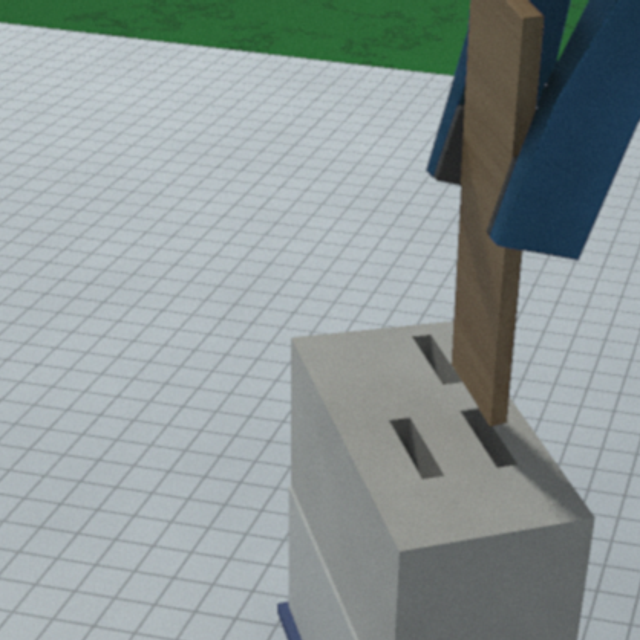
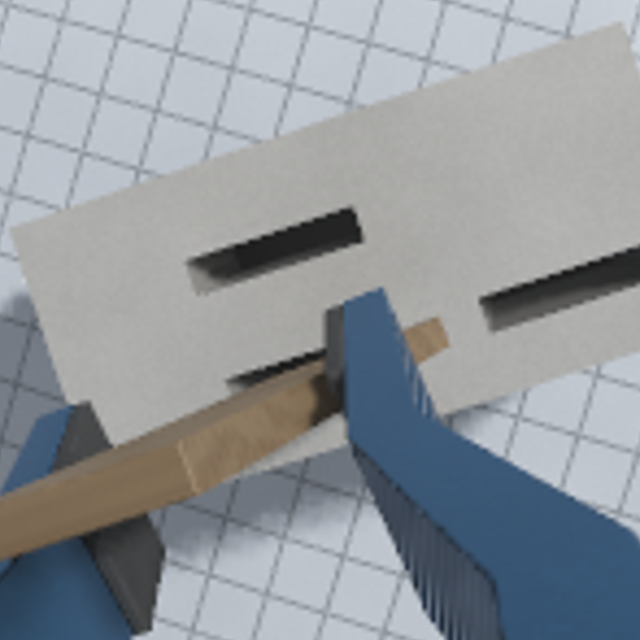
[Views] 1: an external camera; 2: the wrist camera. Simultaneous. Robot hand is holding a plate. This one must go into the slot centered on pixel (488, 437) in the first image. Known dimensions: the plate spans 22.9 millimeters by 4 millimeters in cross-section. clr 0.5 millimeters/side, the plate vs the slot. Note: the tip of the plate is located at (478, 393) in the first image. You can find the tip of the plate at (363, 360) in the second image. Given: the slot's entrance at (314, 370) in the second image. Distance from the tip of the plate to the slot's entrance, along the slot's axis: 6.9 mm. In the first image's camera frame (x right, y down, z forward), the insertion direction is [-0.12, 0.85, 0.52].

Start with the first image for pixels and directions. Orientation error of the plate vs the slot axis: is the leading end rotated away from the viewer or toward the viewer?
away

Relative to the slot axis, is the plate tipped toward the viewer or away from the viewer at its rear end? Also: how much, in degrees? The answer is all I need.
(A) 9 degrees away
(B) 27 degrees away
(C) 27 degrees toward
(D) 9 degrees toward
D

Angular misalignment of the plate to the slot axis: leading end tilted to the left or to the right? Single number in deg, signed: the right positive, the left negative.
1

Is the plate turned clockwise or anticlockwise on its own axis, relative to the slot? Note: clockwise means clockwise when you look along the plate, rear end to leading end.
anticlockwise

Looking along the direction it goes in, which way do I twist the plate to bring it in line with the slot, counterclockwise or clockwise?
Twist it 3° clockwise.

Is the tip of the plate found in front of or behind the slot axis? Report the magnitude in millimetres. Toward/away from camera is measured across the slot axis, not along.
6.9 mm behind

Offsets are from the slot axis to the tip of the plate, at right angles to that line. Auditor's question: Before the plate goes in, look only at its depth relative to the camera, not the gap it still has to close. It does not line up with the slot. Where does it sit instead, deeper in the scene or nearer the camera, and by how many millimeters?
Deeper in the scene, 6.9 mm
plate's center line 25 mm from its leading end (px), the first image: (484, 303)
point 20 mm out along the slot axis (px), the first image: (495, 359)
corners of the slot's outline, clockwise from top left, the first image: (459, 410), (480, 408), (518, 464), (496, 468)
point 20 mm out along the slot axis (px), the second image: (295, 395)
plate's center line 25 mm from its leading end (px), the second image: (310, 386)
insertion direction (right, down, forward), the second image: [0.09, -0.05, 0.99]
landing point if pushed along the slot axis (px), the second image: (367, 353)
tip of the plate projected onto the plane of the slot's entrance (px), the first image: (476, 419)

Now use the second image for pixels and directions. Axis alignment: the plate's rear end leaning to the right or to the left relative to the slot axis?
left

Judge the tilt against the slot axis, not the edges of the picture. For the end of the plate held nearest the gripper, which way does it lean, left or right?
left
